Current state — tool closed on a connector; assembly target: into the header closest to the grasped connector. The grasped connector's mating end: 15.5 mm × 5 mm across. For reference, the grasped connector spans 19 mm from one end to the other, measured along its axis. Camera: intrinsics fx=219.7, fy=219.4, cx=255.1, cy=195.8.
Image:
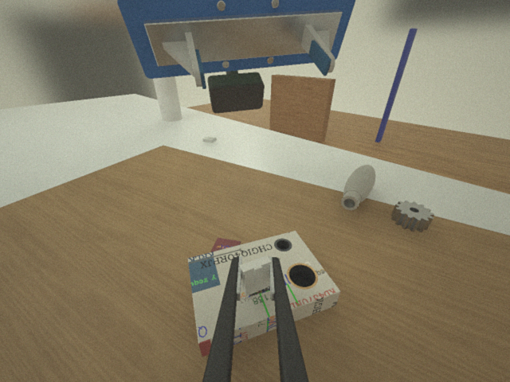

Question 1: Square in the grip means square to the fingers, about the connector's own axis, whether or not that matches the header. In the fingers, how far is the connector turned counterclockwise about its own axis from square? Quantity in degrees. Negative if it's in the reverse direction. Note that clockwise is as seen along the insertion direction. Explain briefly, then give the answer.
Across its bottom, its midline runs from (244,293) to (268,283)
Square in the fingers, that would run from (243,288) to (269,287)
So it's rolled about 26° counterclockwise
Answer: 26
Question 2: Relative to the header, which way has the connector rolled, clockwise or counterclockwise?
counterclockwise
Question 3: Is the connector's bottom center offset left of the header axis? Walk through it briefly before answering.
Bottom at (256,288), header at (260,288)
Gap along the axis ≈ 4.6 mm
Pushed straight in, it lands at (256,292)
Its miss has a component of 4.3 px left
Scale that way ≈ 1.65 px/mm
Offset = 4.3 / 1.65 = 2.6 mm
Answer: yes
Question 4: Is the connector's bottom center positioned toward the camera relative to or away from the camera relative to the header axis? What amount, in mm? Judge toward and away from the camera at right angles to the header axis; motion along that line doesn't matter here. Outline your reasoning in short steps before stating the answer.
Bottom at (256,288), header at (260,288)
Gap along the axis ≈ 4.6 mm
Pushed straight in, it lands at (256,292)
Its miss has a component of 4.1 px toward the camera
Scale that way ≈ 1.5 px/mm
Offset = 4.1 / 1.5 = 2.7 mm
Answer: toward, 2.7 mm
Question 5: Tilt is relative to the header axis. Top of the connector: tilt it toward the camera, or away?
Toward
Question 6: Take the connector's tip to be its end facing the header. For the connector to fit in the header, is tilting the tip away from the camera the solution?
Yes
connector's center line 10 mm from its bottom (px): (256,275)
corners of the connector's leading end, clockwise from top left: (242,290), (266,280), (270,286), (246,296)
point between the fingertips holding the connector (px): (255,260)
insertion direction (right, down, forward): [0.00, 0.83, 0.55]
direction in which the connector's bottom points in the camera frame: [0.03, 0.90, 0.44]
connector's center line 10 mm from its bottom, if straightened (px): (256,277)
